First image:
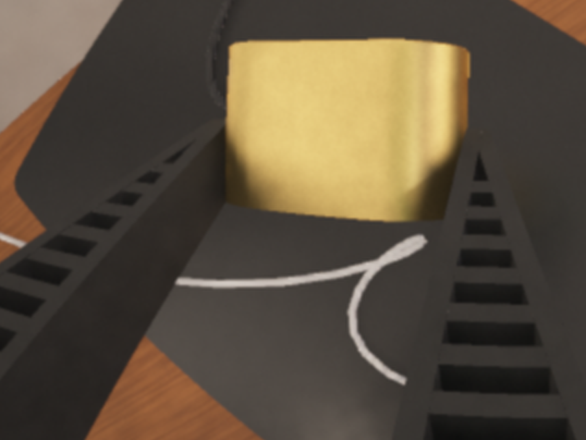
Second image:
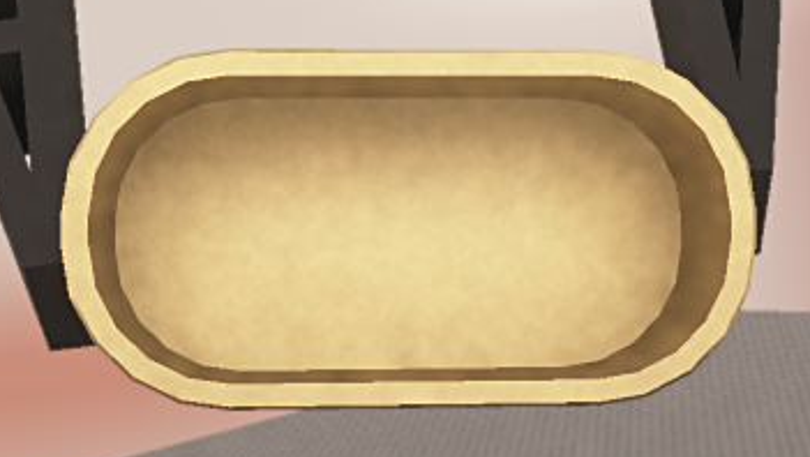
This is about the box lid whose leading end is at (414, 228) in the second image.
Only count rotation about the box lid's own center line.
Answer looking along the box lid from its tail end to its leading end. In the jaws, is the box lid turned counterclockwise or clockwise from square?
counterclockwise

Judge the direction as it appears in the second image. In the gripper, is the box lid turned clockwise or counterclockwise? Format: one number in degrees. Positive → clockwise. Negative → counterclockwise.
7

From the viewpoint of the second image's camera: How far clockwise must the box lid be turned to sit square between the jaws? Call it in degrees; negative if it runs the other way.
-7
